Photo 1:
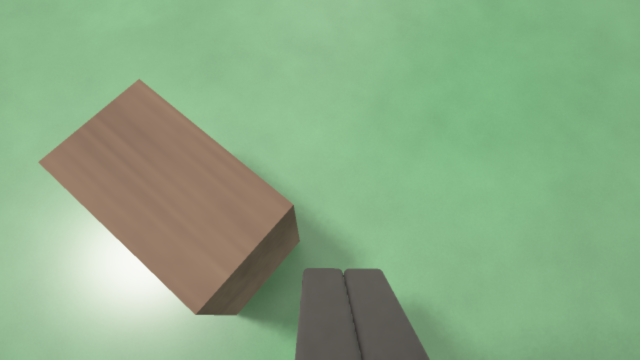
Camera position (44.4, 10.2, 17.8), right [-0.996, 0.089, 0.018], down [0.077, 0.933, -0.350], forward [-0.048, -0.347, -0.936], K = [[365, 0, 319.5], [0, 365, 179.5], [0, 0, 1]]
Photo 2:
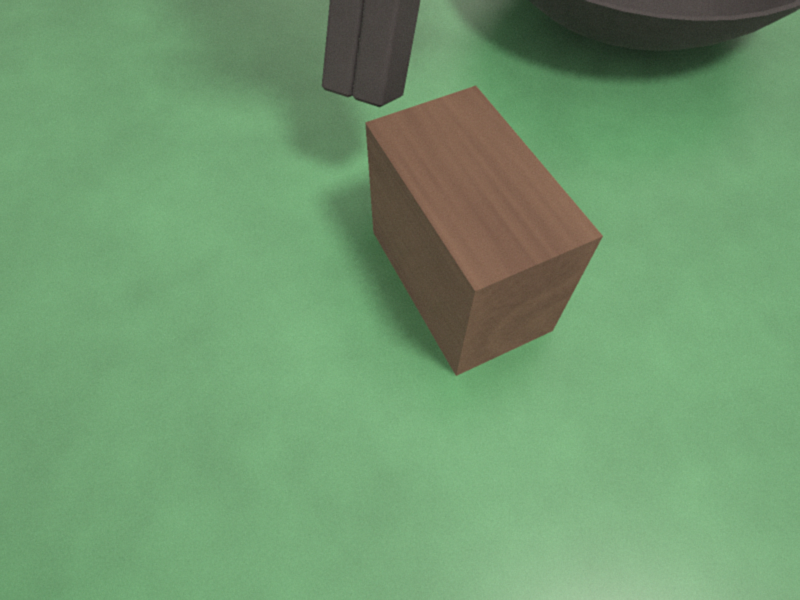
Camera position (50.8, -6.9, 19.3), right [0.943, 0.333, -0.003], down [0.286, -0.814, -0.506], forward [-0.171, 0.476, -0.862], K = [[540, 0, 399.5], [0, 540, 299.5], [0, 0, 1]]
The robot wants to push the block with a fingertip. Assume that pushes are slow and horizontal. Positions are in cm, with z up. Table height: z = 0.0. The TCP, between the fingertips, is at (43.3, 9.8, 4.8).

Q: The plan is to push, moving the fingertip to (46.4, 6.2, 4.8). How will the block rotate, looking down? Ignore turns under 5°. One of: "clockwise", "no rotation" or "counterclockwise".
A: counterclockwise
